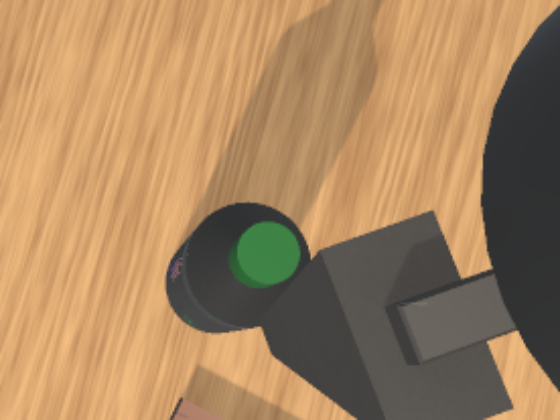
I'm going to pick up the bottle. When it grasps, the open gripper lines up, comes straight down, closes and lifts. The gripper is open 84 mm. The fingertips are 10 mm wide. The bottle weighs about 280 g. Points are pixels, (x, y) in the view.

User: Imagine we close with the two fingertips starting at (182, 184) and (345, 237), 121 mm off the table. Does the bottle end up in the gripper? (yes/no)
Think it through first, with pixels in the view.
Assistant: Way in: clear.
The fingers overlap it by 2 mm from their tips.
They meet a corner or a slope.
That's too steep for friction to hold.
Answer: no
